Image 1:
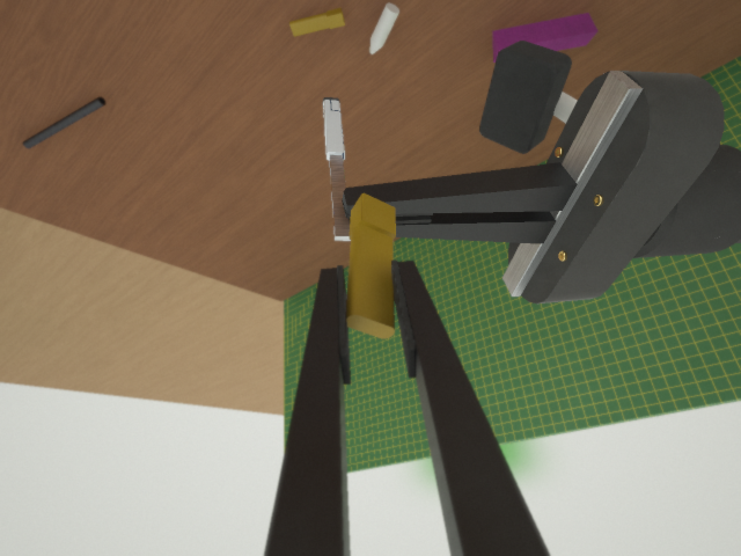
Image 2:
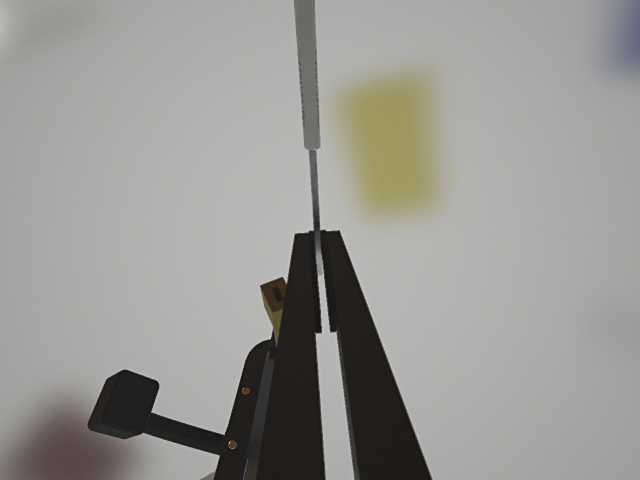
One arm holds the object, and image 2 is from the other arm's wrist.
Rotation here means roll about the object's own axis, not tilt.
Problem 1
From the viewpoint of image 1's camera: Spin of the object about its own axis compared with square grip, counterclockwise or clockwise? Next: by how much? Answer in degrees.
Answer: 32° clockwise
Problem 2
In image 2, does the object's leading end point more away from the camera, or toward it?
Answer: toward
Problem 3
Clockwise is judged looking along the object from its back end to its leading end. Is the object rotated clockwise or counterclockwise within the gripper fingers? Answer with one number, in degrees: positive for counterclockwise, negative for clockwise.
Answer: -32
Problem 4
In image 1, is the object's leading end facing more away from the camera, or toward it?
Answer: away
